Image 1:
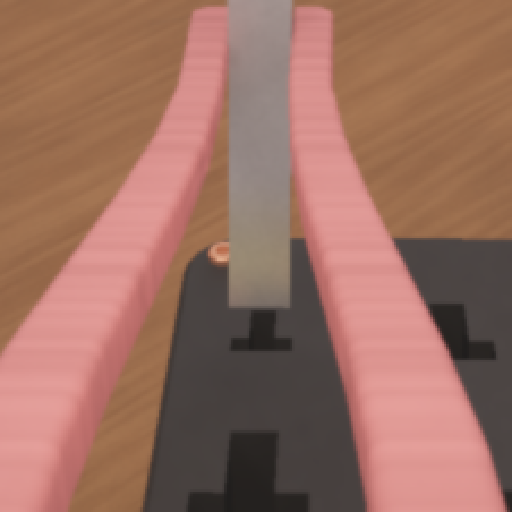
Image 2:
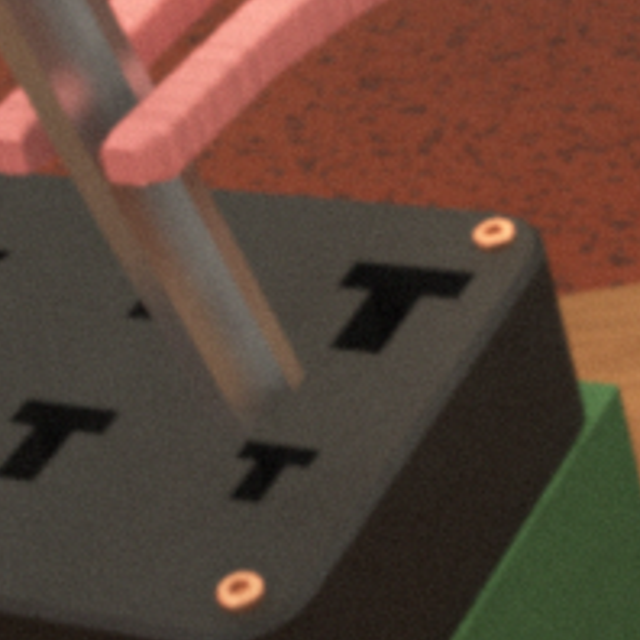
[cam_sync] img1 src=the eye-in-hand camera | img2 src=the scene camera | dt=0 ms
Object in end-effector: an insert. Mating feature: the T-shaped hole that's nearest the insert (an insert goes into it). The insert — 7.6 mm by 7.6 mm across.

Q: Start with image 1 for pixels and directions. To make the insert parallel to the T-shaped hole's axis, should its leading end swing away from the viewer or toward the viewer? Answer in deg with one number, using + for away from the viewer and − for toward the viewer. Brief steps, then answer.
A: Leading end at (260, 292)
30 mm back along its center line: (261, 68)
If it were straight, that would be at (256, 87)
The difference has a component of 22.8 px away from the viewer
At about 4.04 px/mm, that's 22.8 / 4.04 = 5.6 mm
Its tail end leans asin(5.6 / 30) = 11° that way, so its leading end points toward the viewer
So: 11
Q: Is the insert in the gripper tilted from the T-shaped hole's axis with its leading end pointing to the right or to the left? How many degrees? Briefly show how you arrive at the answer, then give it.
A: Leading end at (260, 292)
30 mm back along its center line: (261, 68)
If it were straight, that would be at (256, 87)
The difference has a component of 5.6 px to the right
At about 8.19 px/mm, that's 5.6 / 8.19 = 0.7 mm
Its tail end leans asin(0.7 / 30) = 1° that way, so its leading end points to the left
So: Left, 1 deg
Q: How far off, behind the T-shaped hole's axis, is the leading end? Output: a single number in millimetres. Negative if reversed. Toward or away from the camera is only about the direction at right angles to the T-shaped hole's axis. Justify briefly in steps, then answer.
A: Image 1: leading end at (260, 292), T-shaped hole at (262, 330)
Image 2: leading end at (250, 402), T-shaped hole at (264, 473)
Let g be the gap along the axis, d the offset away from image 1's camera, and s the offset to the right in image 1
s ≈ -0.1 mm
In image 1 it looks 4.6 mm out along the axis: 0.77 g + 0.64 d = 4.6
In image 2 it looks 6.2 mm out along the axis: 0.8 g - 0.48 d + 0.35 s = 6.2
Solving: g = 7.0 mm, d = -1.3 mm
So: -1.3
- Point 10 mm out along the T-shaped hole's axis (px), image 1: (261, 267)
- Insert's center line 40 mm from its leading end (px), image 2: (68, 71)
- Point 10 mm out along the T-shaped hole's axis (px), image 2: (234, 385)
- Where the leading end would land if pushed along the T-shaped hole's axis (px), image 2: (271, 463)
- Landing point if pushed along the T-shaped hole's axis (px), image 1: (261, 337)
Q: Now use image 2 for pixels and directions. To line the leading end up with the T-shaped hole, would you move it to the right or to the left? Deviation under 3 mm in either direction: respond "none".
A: none
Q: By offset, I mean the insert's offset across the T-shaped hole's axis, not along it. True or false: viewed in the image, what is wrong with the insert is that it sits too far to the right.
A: True
